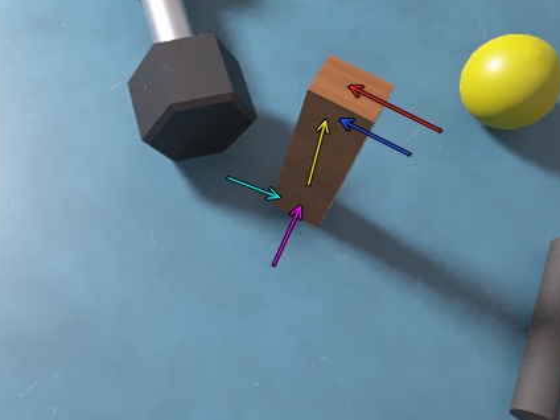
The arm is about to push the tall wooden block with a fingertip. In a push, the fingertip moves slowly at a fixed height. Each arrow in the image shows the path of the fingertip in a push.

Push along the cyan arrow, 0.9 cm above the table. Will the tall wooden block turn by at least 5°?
Yes.
